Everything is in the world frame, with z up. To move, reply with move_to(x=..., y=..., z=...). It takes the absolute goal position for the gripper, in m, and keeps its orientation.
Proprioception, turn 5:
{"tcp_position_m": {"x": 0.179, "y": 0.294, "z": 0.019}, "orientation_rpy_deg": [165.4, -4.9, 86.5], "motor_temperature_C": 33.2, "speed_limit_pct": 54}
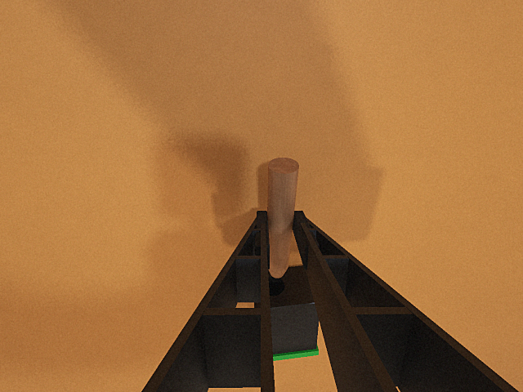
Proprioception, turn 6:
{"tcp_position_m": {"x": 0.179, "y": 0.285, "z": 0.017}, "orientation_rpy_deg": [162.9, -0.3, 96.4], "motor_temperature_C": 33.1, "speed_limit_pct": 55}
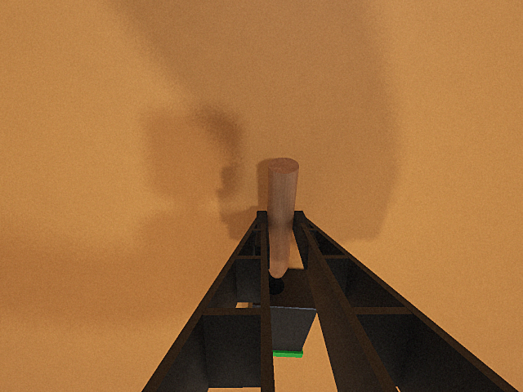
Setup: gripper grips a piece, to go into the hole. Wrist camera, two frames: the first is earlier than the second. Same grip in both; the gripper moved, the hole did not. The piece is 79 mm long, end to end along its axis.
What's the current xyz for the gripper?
{"x": 0.179, "y": 0.285, "z": 0.017}
